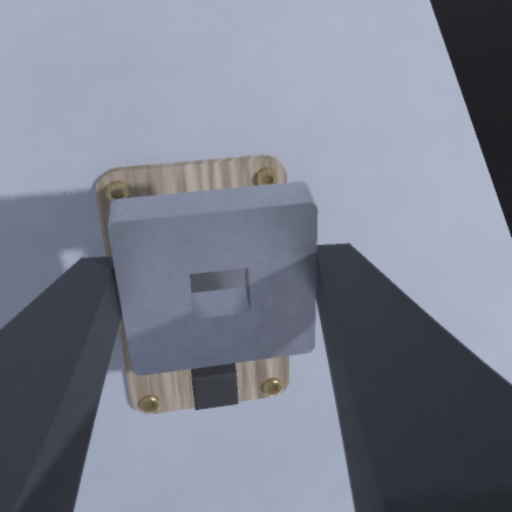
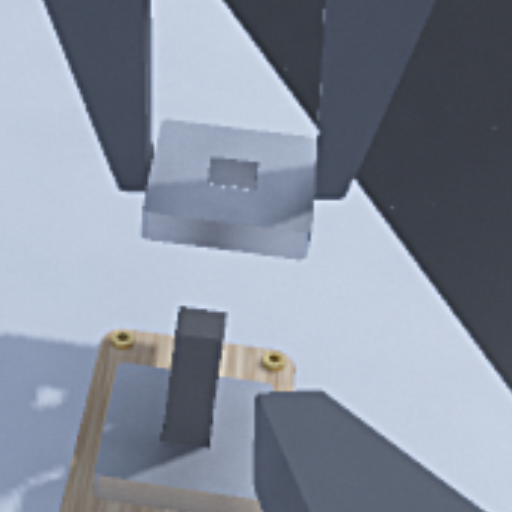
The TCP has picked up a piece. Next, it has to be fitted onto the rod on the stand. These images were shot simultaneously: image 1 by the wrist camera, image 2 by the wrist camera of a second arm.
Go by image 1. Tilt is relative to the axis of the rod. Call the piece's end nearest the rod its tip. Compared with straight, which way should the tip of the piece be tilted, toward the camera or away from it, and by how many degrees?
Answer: Away from the camera, 2°
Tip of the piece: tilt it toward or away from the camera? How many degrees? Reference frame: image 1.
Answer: Away, 2°
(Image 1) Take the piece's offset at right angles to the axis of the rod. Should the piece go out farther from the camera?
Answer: Yes
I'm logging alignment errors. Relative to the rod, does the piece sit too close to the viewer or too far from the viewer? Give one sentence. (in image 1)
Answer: It sits too close to the viewer.
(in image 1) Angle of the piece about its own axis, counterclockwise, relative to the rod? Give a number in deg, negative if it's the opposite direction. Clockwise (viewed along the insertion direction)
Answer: 0
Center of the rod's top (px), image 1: (215, 393)
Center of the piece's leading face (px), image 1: (217, 268)
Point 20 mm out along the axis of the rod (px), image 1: (224, 464)
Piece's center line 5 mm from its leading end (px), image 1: (219, 284)
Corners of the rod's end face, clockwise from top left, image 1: (194, 381), (234, 376), (236, 404), (197, 410)
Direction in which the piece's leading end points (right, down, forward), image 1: [-0.18, -0.51, 0.84]
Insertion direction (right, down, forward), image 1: [-0.18, -0.49, 0.86]
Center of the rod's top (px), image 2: (201, 322)
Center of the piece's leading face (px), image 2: (229, 200)
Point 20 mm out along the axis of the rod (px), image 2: (211, 248)
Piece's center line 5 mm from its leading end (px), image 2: (231, 183)
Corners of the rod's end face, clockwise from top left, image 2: (182, 306), (224, 312), (221, 339), (177, 333)
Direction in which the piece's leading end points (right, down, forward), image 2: [-0.04, 0.74, 0.67]
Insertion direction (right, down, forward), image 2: [-0.04, 0.76, 0.64]
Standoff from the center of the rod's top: 4.8 mm
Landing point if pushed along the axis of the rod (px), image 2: (226, 217)
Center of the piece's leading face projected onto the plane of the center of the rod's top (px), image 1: (215, 254)
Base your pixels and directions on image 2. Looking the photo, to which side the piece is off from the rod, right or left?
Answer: Right
